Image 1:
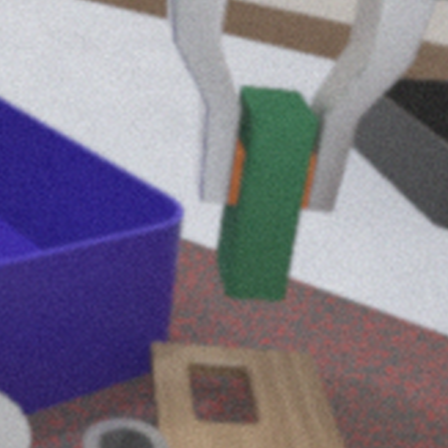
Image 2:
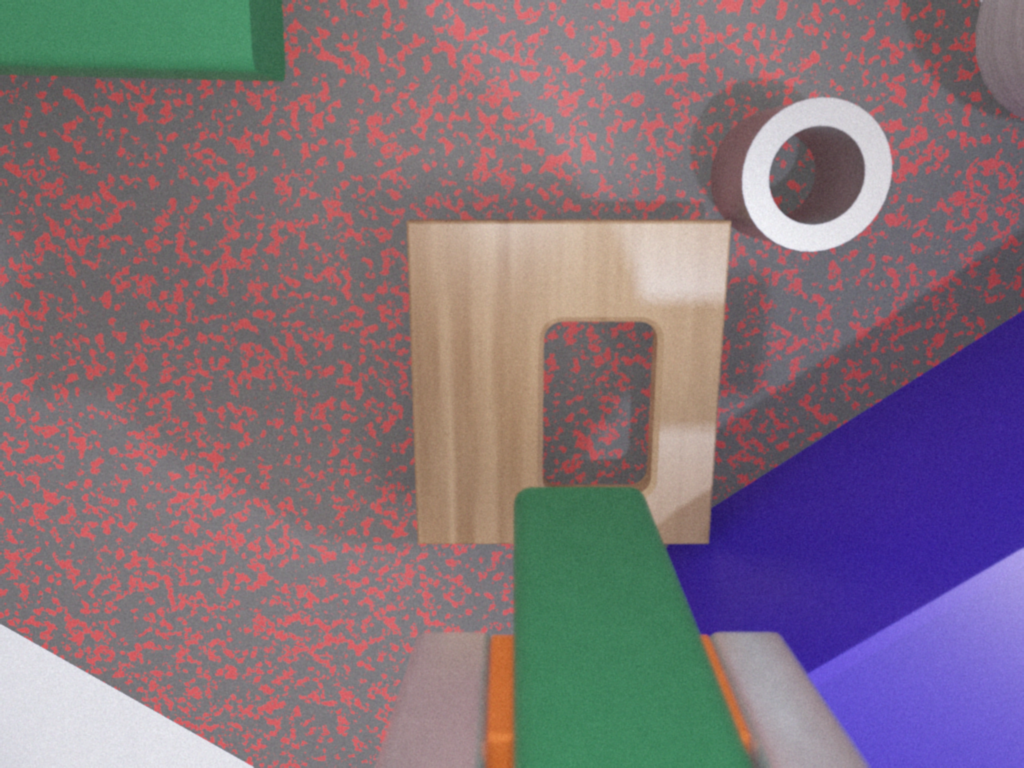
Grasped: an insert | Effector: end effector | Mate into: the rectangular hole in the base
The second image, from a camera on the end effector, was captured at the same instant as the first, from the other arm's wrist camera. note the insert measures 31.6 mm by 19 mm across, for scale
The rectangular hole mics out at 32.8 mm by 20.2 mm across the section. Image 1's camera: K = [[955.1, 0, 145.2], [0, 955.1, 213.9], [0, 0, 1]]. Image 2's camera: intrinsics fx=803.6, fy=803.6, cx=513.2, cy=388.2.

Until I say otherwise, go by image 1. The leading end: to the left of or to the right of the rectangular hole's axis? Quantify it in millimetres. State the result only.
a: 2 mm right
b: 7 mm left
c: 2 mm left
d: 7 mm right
a
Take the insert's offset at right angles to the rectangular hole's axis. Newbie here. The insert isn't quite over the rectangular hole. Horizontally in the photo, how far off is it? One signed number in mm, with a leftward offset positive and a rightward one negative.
-2 mm
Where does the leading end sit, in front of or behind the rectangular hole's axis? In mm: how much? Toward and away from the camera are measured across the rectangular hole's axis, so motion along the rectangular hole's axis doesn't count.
Behind, 18 mm
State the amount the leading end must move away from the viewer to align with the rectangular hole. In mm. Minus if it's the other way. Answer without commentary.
-18
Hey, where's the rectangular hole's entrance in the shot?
(222, 390)
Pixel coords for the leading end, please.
(248, 276)
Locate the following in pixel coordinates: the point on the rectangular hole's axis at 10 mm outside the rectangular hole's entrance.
(227, 363)
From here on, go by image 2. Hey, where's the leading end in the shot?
(578, 586)
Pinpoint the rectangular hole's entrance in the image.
(599, 412)
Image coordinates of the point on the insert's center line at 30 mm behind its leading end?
(598, 720)
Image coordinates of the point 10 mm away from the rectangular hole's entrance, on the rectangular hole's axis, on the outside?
(605, 429)
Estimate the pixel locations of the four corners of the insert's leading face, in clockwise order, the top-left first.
(513, 486), (647, 486), (638, 679), (513, 679)
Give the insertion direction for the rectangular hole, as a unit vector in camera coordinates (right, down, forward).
[0.00, -0.26, 0.97]
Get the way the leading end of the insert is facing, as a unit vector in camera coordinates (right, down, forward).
[0.00, -0.26, 0.97]
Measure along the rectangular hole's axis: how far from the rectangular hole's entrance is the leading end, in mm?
32 mm
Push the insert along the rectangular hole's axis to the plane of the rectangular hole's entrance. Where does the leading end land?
(564, 500)
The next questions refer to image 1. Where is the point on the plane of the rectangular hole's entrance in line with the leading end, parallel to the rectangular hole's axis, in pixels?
(234, 361)
